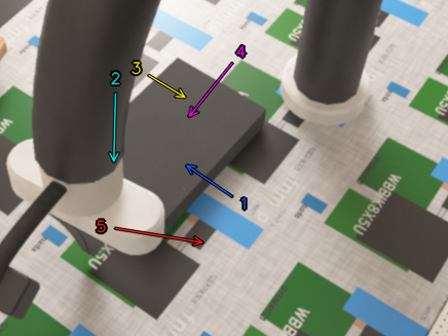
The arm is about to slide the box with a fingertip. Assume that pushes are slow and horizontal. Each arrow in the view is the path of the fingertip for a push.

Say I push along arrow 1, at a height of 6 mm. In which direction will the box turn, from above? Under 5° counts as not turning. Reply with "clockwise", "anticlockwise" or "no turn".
no turn

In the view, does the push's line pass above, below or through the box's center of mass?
Through it

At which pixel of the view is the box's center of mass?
[166, 145]
